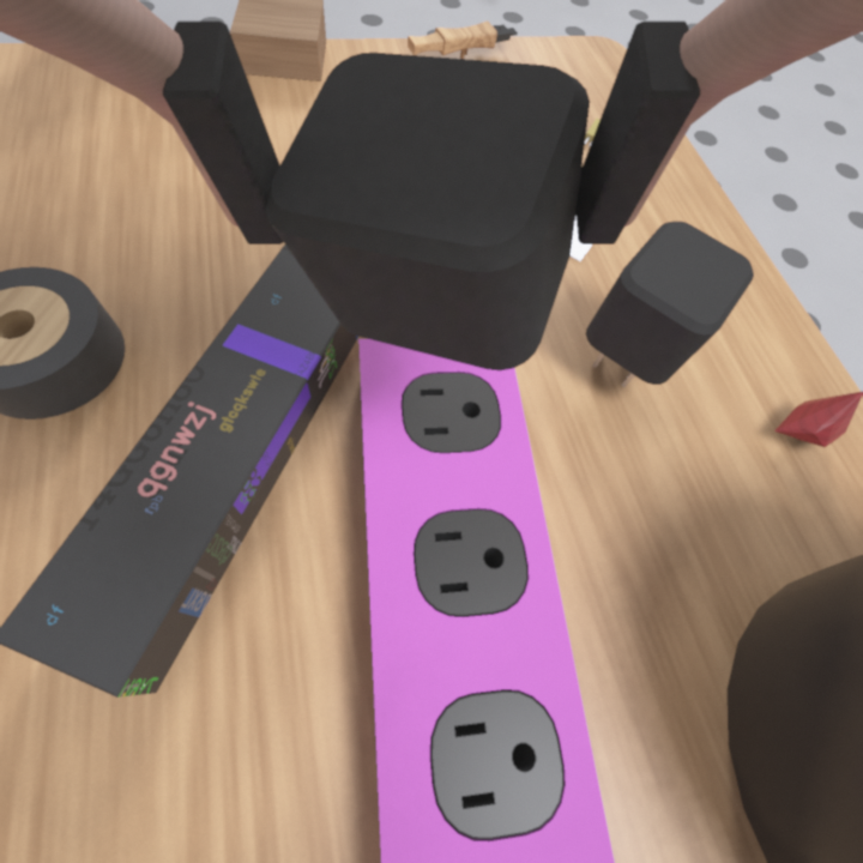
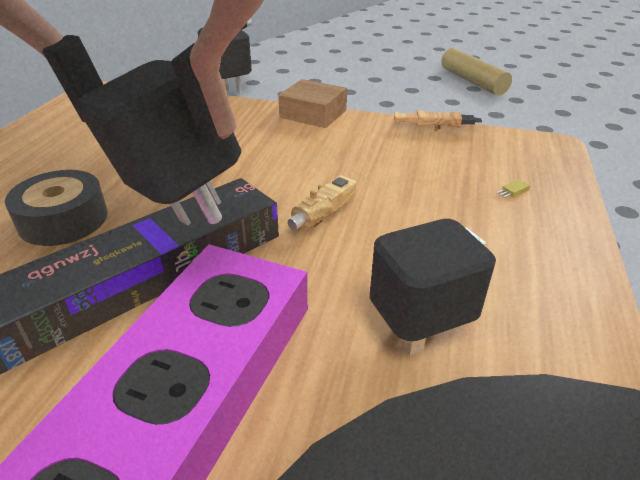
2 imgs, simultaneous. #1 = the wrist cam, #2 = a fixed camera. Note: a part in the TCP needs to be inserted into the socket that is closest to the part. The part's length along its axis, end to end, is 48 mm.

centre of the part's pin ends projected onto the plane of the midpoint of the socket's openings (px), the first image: [442, 416]
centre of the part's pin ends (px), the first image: [464, 332]
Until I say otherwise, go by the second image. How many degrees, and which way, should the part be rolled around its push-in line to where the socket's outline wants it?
27° counterclockwise.
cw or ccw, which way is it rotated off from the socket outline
cw
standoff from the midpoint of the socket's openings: 39.3 mm
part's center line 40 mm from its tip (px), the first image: [429, 189]
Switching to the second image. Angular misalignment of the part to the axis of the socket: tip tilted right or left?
right
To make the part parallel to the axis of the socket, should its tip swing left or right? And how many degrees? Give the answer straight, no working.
left, 17 degrees
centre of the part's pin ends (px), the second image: [207, 216]
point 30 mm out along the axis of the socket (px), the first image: [469, 350]
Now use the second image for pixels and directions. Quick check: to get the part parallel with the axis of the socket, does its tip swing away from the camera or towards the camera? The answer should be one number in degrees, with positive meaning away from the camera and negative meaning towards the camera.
+6
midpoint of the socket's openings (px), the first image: [451, 410]
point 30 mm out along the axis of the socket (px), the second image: [220, 236]
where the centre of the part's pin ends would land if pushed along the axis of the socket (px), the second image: [221, 299]
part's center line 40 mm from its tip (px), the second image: [149, 108]
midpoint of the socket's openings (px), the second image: [229, 298]
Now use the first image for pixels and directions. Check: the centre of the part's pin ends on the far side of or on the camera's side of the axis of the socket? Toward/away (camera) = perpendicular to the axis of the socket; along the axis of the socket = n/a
camera's side
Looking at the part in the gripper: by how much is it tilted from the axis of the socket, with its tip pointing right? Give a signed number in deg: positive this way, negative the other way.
+14
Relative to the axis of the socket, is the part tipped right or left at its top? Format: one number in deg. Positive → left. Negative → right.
+14
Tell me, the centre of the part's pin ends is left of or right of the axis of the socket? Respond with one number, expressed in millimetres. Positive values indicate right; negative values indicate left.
-2.1
